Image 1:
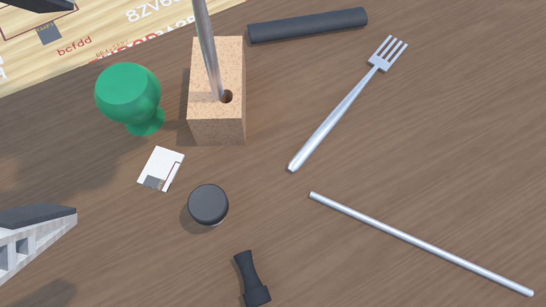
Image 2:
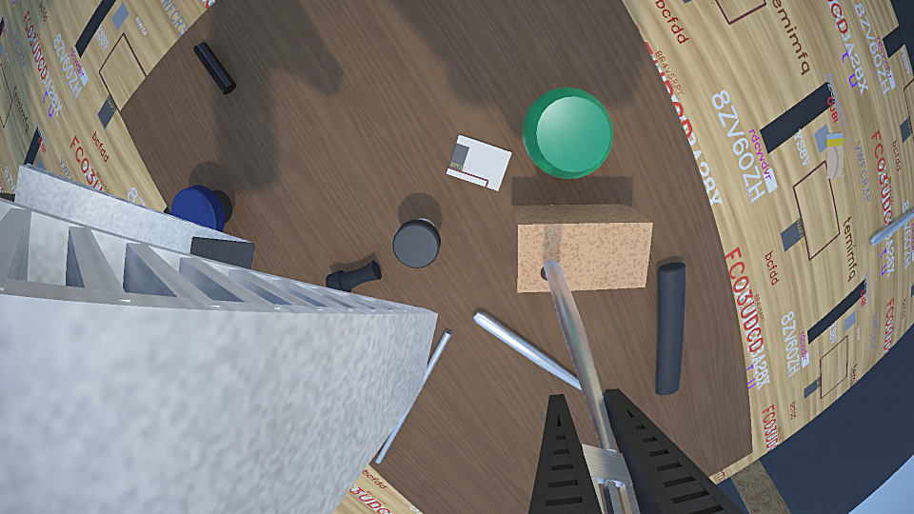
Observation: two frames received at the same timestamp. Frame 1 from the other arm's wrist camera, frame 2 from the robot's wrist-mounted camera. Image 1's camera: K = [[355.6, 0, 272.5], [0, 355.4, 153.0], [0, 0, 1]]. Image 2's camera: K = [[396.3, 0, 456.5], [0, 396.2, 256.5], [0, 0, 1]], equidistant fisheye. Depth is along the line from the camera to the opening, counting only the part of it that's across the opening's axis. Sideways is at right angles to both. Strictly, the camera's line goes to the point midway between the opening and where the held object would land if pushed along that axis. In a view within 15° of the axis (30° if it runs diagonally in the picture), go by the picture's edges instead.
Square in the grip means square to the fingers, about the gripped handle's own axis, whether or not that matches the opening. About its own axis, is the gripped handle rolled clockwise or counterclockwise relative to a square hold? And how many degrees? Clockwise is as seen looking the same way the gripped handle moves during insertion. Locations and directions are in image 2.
25 degrees clockwise

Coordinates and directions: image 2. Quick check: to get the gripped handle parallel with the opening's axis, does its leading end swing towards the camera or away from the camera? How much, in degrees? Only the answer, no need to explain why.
0 degrees

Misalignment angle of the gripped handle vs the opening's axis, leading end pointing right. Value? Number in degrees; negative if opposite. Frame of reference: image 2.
+2

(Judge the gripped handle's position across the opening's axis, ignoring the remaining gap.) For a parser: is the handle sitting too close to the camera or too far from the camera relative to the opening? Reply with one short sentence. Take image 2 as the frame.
It is too close to the camera.

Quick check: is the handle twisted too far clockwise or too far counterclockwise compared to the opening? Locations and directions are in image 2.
clockwise

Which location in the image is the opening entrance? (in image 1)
(225,96)

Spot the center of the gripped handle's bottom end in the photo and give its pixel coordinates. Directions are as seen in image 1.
(218,96)

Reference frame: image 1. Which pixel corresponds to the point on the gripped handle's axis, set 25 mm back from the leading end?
(214,75)

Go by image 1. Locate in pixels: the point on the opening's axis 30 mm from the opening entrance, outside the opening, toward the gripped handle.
(220,69)

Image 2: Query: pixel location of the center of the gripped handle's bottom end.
(551,263)

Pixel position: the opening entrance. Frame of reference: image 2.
(551,272)

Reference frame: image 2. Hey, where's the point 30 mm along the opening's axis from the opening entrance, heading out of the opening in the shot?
(562,297)

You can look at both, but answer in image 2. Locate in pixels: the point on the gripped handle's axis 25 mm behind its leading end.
(558,284)

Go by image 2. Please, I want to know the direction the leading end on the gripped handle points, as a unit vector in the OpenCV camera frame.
[0.08, -0.37, 0.93]

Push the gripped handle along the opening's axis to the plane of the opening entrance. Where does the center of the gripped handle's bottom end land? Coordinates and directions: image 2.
(551,263)

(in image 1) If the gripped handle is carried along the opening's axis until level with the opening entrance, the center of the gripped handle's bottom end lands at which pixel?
(218,96)
